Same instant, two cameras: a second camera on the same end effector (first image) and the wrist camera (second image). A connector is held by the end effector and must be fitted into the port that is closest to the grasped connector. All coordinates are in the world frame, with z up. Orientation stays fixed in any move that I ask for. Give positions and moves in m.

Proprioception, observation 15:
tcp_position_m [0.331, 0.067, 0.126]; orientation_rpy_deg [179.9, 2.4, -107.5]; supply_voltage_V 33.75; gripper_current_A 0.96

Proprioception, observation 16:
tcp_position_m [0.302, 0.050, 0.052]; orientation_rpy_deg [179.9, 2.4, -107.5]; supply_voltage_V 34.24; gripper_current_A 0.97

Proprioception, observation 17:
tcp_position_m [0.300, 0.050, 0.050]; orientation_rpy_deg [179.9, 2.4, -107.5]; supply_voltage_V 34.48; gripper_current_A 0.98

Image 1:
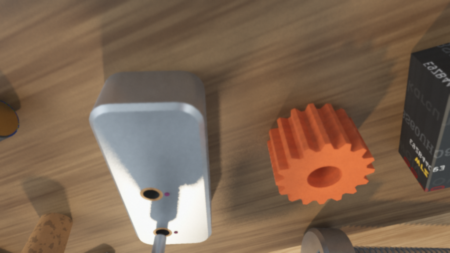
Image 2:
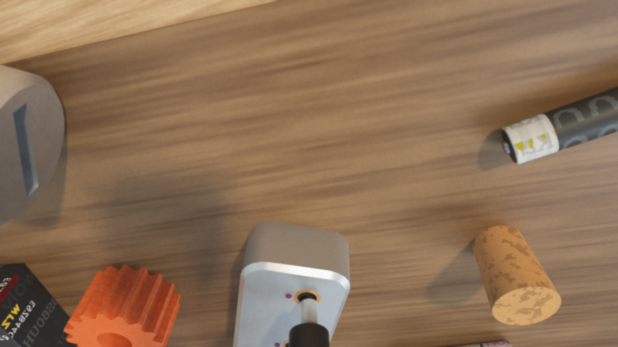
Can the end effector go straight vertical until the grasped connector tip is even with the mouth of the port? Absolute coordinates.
[0.300, 0.050, 0.049]
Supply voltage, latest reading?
34.48 V
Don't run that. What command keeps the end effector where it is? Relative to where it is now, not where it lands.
[0.000, 0.000, 0.000]
